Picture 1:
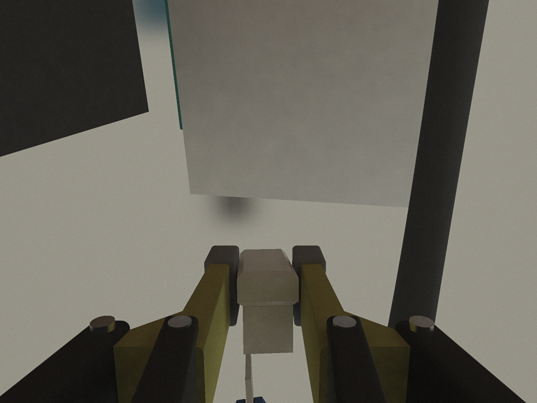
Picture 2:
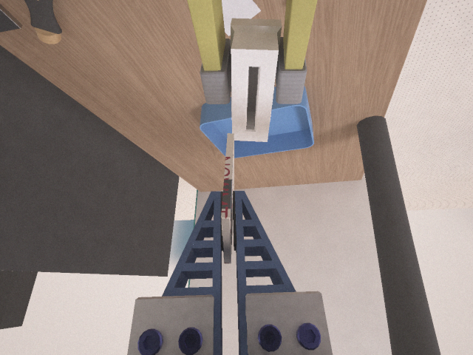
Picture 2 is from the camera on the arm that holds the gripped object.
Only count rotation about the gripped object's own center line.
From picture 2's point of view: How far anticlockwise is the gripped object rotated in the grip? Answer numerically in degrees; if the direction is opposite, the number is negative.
0
